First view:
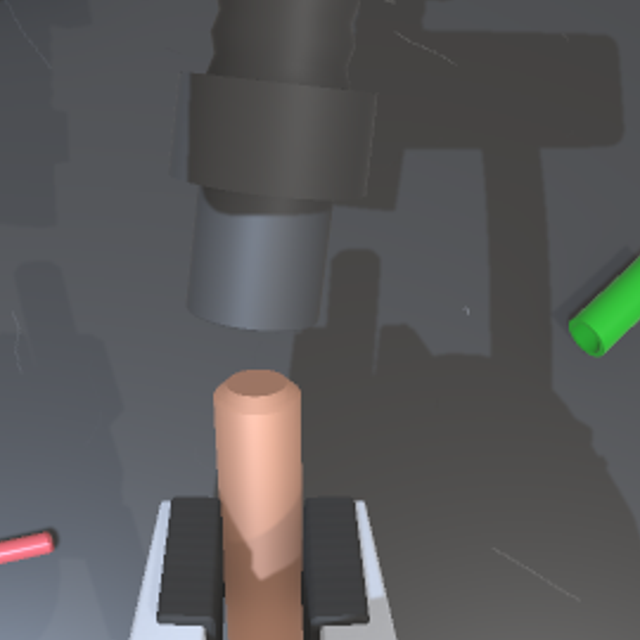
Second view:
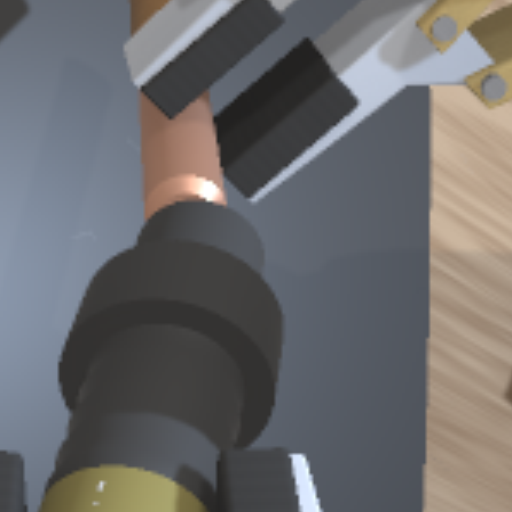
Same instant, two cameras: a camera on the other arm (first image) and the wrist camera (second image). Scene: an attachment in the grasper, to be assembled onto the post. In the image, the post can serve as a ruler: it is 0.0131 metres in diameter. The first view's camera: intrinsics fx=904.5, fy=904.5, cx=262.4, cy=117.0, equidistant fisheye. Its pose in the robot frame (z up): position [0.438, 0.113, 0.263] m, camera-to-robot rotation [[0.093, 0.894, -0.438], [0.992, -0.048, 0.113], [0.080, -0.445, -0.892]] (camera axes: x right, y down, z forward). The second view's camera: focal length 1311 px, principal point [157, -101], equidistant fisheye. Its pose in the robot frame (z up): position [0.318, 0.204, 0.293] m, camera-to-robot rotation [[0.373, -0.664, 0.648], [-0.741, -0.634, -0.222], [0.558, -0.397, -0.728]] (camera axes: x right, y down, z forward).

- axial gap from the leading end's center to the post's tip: 12.0 mm
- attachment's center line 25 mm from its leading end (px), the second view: [175, 351]
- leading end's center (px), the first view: [252, 313]

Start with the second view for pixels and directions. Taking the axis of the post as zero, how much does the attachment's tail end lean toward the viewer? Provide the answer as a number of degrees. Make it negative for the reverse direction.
2

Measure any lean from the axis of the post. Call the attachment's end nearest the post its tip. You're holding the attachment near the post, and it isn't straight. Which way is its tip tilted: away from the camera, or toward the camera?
away

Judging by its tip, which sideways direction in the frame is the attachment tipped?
Right

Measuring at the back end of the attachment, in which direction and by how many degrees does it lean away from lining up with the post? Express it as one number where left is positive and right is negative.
+11°
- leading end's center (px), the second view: [200, 254]
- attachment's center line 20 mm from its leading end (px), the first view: [267, 175]
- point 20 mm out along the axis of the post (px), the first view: [252, 256]
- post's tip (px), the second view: [186, 217]
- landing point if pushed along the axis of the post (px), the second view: [195, 212]
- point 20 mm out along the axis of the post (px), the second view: [193, 289]
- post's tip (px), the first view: [256, 382]
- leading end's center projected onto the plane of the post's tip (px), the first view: [254, 387]
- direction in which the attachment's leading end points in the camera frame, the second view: [0.16, -0.28, 0.95]
